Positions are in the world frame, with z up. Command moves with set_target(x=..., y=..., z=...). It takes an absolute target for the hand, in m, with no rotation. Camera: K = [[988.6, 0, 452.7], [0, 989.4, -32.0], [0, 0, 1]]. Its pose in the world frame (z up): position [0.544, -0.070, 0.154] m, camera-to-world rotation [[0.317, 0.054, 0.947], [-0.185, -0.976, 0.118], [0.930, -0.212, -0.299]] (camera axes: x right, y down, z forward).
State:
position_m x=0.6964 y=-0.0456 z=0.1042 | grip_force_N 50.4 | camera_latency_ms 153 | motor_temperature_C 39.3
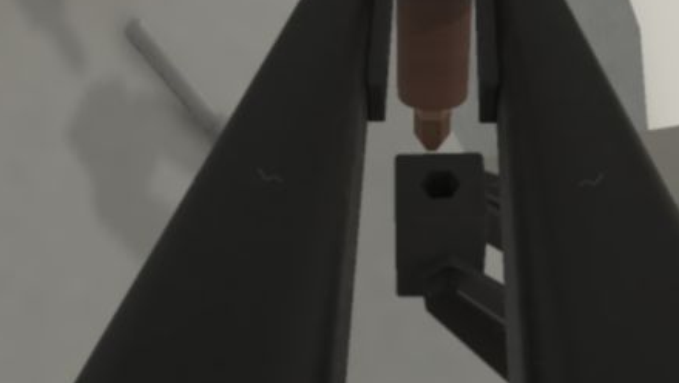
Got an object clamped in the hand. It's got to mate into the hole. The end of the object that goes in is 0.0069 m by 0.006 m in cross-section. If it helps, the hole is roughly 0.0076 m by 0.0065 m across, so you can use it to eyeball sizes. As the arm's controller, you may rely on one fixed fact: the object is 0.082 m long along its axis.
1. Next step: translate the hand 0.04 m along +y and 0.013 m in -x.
set_target(x=0.6834, y=-0.0056, z=0.1042)
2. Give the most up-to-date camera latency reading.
153 ms
